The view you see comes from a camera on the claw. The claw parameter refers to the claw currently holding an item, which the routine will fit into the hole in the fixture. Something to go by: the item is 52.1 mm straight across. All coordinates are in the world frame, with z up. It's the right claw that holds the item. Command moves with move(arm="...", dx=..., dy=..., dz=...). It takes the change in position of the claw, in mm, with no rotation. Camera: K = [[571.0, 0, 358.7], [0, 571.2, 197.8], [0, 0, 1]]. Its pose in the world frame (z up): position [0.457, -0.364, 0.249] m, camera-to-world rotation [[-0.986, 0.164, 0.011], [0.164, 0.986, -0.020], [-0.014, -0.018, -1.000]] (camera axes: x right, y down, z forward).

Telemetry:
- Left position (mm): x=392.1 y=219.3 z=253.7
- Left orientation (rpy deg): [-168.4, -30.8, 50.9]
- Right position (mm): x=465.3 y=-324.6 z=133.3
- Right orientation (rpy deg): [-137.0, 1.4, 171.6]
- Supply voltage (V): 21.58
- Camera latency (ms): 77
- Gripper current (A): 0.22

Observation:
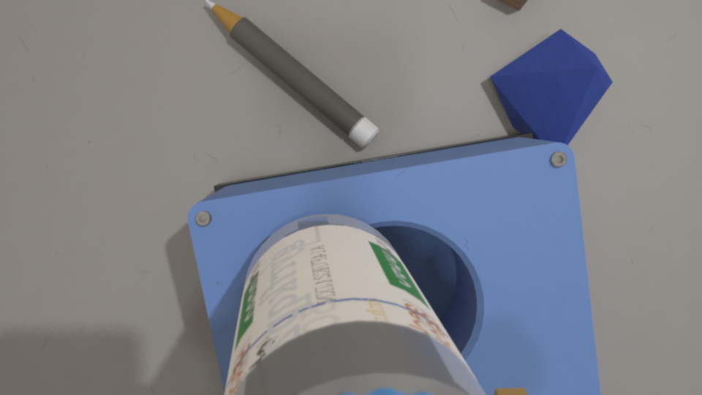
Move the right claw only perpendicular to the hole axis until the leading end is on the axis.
move(arm="right", dx=-20.9, dy=12.3, dz=-2.1)
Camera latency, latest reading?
77 ms
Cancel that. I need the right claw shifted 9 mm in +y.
move(arm="right", dx=0.0, dy=9.0, dz=0.0)
